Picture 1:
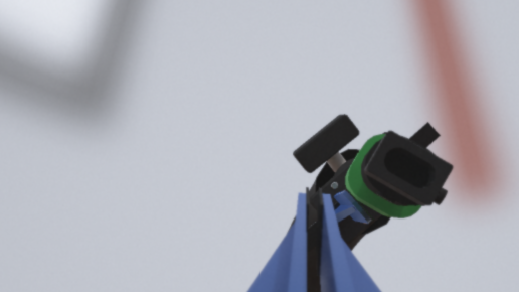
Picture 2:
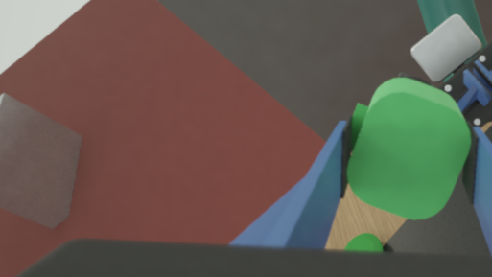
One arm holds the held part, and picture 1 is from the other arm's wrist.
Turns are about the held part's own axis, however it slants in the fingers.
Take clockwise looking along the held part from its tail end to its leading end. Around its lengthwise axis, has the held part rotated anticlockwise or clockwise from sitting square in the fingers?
Clockwise
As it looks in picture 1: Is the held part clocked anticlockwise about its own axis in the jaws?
Yes
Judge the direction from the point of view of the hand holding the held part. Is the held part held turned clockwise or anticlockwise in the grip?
Clockwise
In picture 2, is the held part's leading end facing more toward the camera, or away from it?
Away
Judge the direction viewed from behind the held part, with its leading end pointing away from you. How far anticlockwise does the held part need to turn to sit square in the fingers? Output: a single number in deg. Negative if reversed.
18
